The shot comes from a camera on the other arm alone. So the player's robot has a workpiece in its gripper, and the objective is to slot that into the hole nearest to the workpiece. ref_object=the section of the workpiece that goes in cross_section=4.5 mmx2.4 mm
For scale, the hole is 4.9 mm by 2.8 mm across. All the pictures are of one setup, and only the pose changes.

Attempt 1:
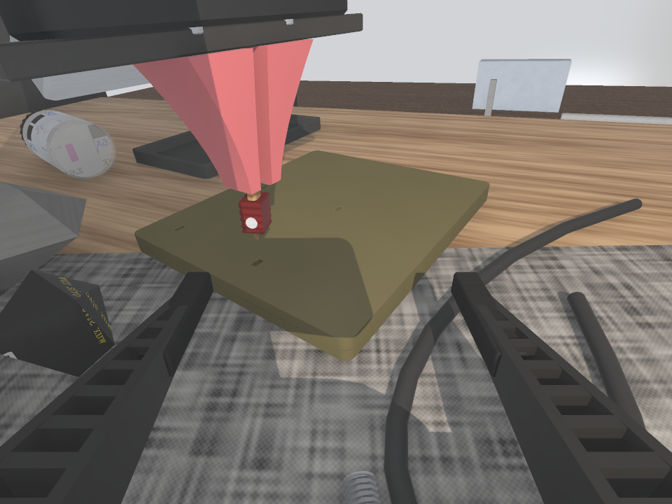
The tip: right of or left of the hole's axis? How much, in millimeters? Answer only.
Right, 2.3 mm
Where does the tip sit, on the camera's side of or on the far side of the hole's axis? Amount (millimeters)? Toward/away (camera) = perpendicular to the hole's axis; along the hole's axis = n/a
Camera's side, 3.0 mm
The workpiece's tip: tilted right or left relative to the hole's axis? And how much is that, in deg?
Left, 3.3°

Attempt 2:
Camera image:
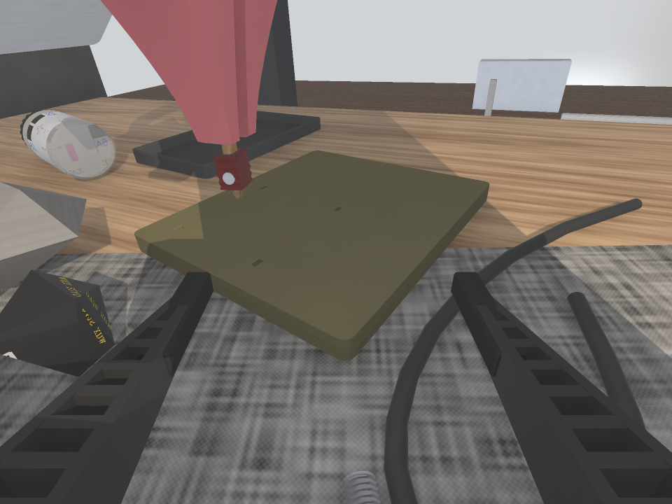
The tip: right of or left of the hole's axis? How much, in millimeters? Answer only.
Left, 1.9 mm
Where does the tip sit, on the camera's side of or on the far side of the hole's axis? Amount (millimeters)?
Far side, 2.6 mm
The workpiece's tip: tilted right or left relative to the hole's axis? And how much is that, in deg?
Right, 0.1°

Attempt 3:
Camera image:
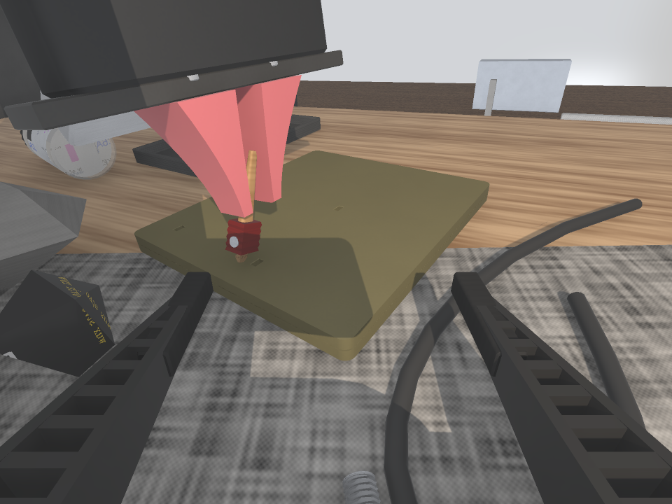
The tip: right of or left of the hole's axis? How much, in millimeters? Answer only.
Left, 6.5 mm
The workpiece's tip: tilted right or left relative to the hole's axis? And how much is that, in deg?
Left, 16.7°

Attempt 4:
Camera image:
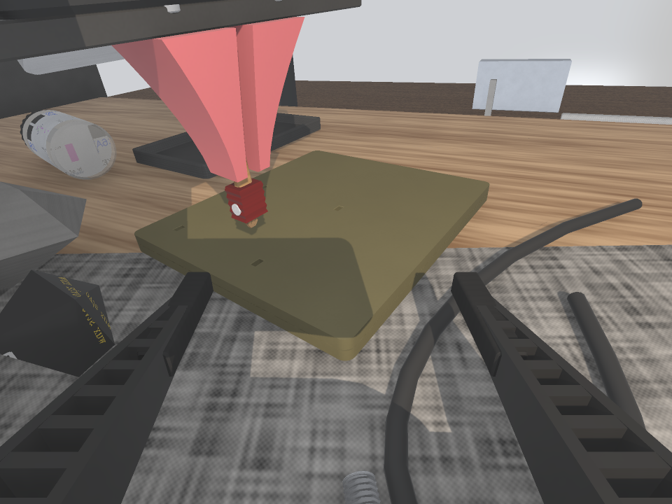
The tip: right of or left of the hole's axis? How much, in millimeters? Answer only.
Right, 0.7 mm
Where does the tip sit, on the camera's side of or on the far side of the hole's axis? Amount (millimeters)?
Camera's side, 3.8 mm
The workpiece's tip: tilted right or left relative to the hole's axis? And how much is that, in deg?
Right, 1.1°

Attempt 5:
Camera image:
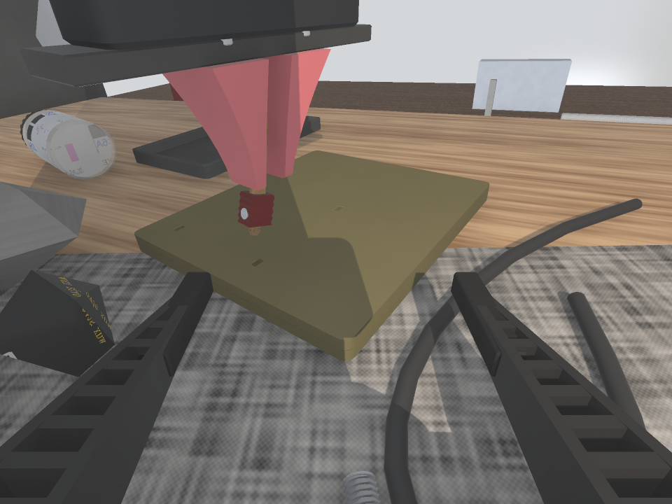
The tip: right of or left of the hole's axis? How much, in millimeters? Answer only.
Right, 0.7 mm
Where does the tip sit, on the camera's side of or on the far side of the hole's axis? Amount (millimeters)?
Far side, 3.1 mm
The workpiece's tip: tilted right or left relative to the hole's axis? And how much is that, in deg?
Left, 14.5°

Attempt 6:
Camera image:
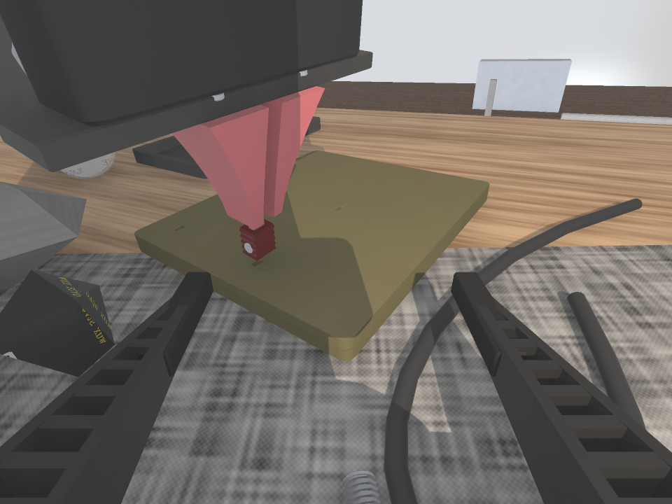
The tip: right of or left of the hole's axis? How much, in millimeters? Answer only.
Right, 1.5 mm
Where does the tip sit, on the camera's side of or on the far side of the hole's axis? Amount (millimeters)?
Far side, 0.5 mm
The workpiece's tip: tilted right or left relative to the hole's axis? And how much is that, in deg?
Left, 2.9°

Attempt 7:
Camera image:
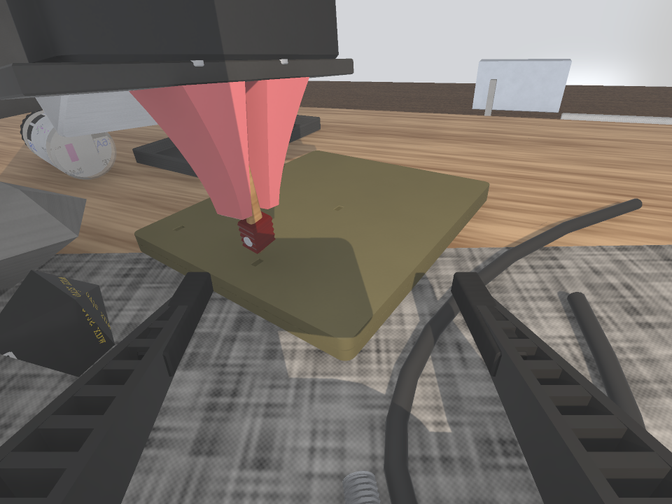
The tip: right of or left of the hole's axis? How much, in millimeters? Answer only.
Right, 2.4 mm
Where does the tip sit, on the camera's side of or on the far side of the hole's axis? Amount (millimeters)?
Far side, 3.2 mm

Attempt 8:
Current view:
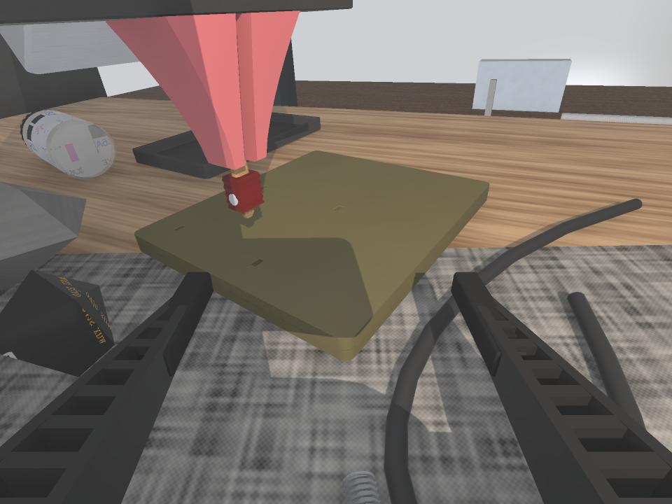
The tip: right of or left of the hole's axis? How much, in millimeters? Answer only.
0.0 mm
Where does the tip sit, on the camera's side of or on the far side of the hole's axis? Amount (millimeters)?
0.0 mm
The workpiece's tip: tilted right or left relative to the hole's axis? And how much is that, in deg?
0.0°
